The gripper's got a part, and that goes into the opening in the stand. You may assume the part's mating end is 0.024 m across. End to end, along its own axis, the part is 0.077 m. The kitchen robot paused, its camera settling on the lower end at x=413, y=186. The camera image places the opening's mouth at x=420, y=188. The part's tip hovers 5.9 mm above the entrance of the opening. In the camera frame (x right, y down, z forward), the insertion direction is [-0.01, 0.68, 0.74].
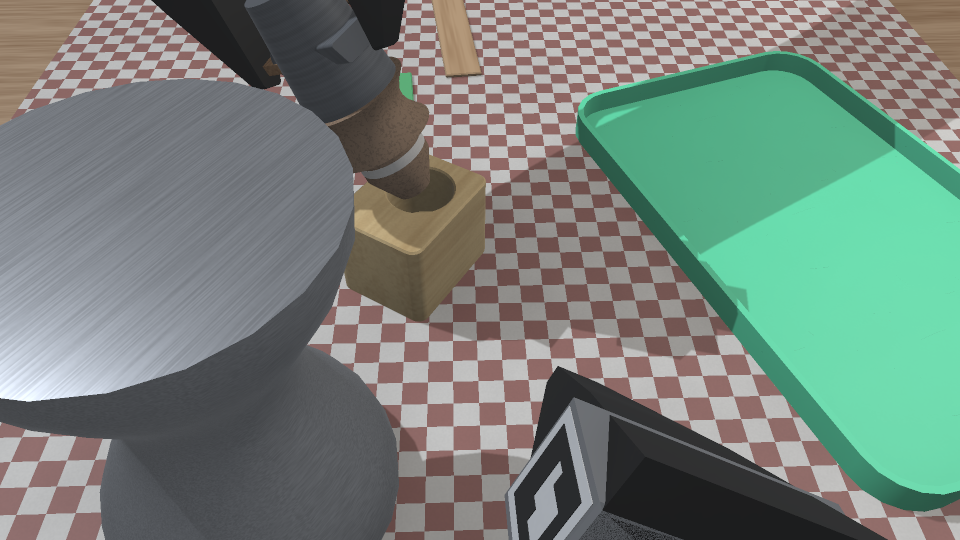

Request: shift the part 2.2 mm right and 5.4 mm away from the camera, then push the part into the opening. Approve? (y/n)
No. Swing the part's upper end 25.1° right and 8.5° toward the camera, pivoting on its lower end. Then make that move, and guide it straight in.
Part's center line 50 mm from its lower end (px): x=333, y=65
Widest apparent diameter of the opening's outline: 68 px
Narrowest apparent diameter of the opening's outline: 45 px
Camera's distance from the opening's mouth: 25.8 cm
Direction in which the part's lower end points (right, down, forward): [0.43, 0.67, 0.61]
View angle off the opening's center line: 49.1°
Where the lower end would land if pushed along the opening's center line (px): x=414, y=199
